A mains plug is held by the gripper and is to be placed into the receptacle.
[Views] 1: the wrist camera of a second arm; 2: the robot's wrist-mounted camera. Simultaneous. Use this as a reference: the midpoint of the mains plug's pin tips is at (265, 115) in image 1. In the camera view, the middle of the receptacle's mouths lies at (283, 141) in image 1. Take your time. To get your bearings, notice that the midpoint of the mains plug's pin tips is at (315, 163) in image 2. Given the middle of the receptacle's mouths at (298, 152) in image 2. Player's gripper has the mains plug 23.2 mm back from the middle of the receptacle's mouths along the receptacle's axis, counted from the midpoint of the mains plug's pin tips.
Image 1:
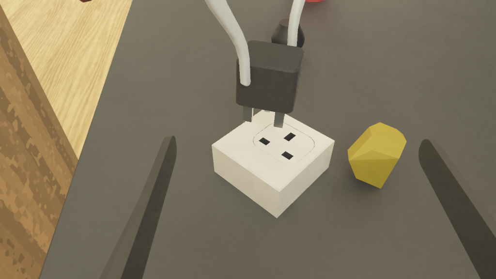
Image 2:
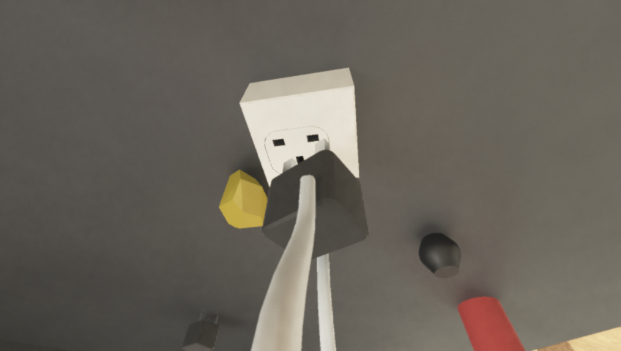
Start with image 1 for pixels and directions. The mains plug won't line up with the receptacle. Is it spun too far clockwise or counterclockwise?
It's spun 28° too far counterclockwise.

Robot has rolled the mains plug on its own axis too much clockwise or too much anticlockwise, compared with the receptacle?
anticlockwise
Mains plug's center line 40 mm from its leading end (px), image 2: (315, 220)
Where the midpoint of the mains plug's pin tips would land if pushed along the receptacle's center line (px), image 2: (315, 141)
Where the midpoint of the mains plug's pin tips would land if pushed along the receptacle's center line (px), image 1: (264, 138)
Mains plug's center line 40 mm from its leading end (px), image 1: (270, 65)

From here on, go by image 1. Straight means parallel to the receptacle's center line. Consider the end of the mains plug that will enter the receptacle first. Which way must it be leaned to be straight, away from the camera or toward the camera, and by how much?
Away from the camera, 2°

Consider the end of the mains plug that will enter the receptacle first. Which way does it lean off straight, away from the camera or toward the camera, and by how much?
Toward the camera, 2°
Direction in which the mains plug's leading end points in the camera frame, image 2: [0.02, -0.68, 0.73]
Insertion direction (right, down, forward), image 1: [0.00, 0.73, 0.68]
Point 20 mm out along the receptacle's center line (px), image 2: (296, 171)

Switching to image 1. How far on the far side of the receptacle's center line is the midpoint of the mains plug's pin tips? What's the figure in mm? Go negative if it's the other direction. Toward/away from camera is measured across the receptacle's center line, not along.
+1.9

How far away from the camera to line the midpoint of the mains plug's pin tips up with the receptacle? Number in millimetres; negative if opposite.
-1.9

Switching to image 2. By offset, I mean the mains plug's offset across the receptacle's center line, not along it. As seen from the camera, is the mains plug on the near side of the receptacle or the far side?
near

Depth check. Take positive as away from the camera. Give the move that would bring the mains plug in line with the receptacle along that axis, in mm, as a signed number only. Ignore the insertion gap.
+9.6
